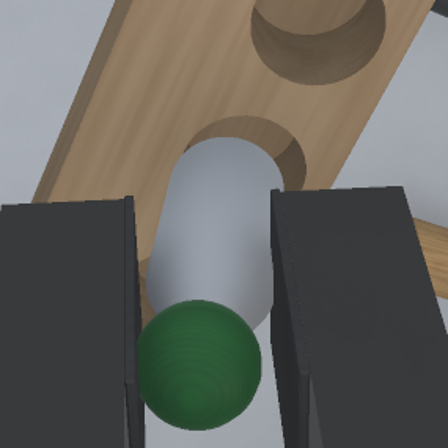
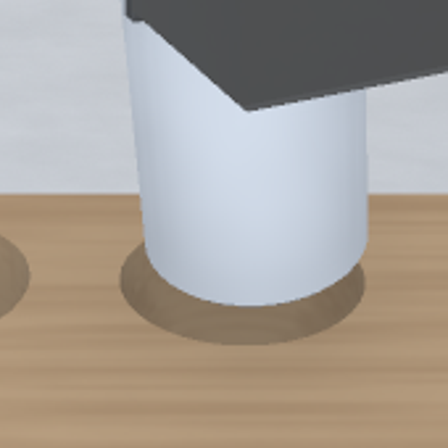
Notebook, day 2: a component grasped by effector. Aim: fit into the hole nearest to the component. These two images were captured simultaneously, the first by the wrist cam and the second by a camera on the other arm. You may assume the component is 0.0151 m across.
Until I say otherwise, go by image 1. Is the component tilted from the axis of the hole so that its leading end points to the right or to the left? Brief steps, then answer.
Leading end at [226, 188]
50 mm back along its center line: [191, 399]
If it were straight, that would be at [236, 445]
The difference has a component of 42.0 px to the left
At about 9.85 px/mm, that's 42.0 / 9.85 = 4.3 mm
Its tail end leans asin(4.3 / 50) = 5° that way, so its leading end points to the right
Answer: right
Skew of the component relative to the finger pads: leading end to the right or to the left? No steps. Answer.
right
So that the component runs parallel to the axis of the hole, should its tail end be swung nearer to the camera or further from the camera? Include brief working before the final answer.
If it were straight, the component would be seen about 32° from end-on
It's seen about 25° from end-on
Its tail end leans 32 - 25 = 7° nearer to the camera, so its leading end points further from the camera
Answer: further
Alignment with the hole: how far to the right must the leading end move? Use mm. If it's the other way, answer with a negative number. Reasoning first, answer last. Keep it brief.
Leading end at [226, 188], hole at [242, 171]
Gap along the axis ≈ 4.3 mm
Pushed straight in, it lands at [226, 171]
Its miss has a component of 16.6 px to the left
Scale that way ≈ 7.43 px/mm
Offset = 16.6 / 7.43 = 2.2 mm
Answer: 2.2
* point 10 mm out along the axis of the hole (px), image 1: [245, 211]
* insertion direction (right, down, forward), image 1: [0.00, -0.57, 0.82]
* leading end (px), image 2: [256, 240]
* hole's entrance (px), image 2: [242, 278]
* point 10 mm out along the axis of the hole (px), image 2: [244, 150]
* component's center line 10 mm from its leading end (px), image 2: [249, 118]
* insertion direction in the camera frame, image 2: [-0.01, 0.81, 0.59]
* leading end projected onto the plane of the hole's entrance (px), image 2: [255, 294]
